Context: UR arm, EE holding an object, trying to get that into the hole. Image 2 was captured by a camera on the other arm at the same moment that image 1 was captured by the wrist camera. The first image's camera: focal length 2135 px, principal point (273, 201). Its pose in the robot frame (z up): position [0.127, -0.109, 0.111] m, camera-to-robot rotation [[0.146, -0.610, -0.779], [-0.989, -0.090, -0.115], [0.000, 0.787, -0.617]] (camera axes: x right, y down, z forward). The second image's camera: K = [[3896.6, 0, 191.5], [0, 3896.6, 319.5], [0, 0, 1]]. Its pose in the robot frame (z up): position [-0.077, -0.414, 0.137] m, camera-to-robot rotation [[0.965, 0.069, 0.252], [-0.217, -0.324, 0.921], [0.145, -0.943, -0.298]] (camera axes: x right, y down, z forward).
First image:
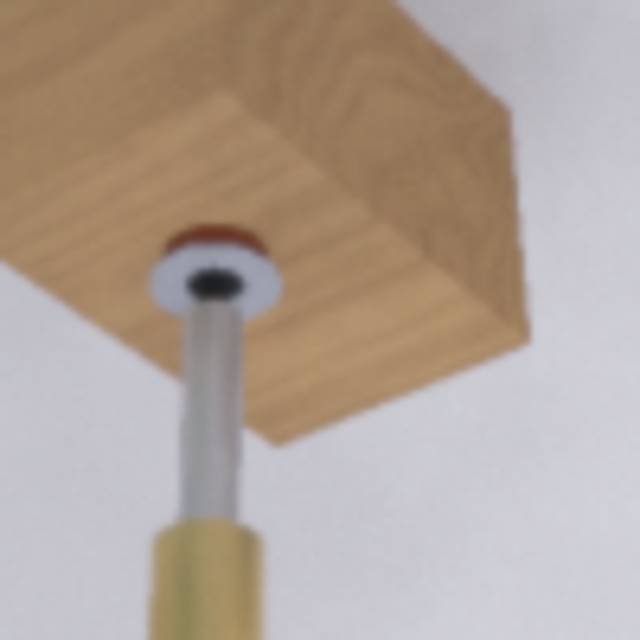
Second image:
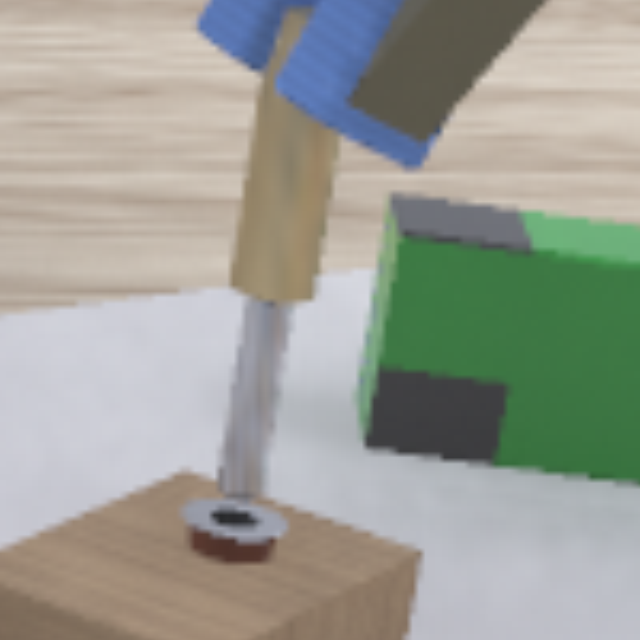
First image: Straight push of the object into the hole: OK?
Yes. It's lined up and straight, so slide it straight in.
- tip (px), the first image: (214, 310)
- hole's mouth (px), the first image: (215, 284)
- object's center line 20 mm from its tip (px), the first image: (207, 575)
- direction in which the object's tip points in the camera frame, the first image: [0.00, -0.79, 0.62]
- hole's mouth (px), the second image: (234, 519)
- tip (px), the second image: (239, 494)
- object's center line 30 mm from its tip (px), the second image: (294, 148)
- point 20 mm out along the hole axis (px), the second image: (271, 291)
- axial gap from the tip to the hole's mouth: 0.0022 m
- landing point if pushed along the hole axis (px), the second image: (235, 519)
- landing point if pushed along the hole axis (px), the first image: (214, 284)
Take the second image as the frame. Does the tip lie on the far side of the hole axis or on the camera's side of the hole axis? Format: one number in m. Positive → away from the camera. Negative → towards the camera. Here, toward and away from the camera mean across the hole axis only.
0.0000
